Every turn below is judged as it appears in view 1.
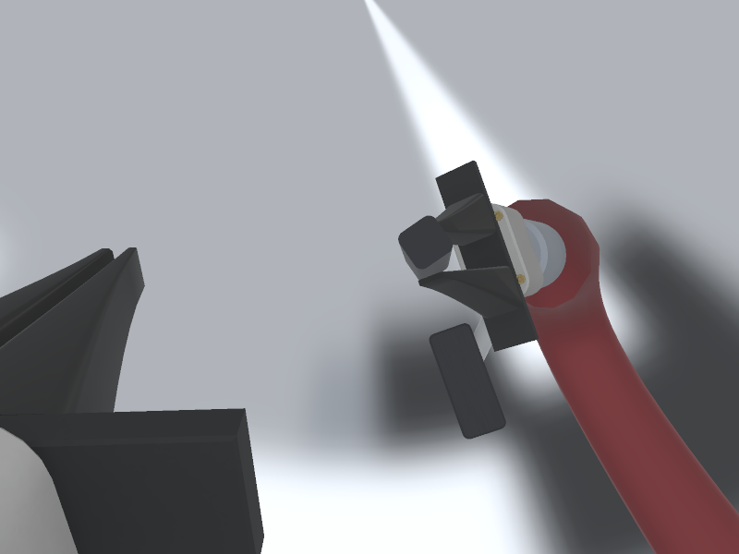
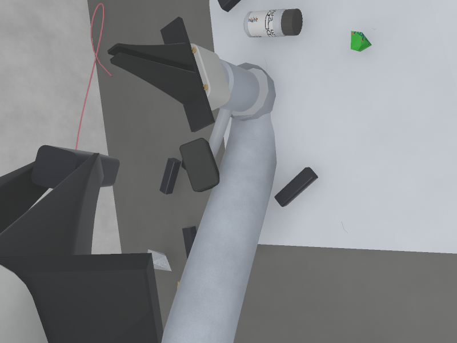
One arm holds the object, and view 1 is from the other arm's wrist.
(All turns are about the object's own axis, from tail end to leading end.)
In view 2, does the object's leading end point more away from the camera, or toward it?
away
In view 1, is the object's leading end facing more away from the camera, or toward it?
toward
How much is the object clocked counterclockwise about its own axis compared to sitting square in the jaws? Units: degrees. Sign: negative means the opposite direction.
17
